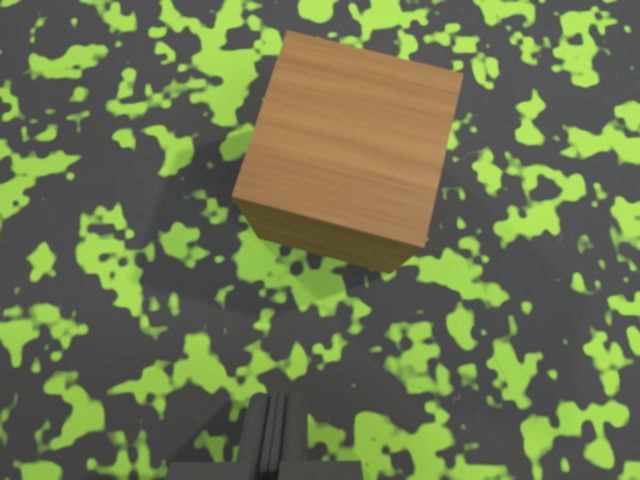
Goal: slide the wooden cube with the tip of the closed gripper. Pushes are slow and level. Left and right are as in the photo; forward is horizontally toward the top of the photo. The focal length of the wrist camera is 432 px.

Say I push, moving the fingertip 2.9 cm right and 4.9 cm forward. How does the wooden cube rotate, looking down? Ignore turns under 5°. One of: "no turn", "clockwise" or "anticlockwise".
anticlockwise

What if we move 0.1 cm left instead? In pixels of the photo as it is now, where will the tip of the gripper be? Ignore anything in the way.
[275, 412]
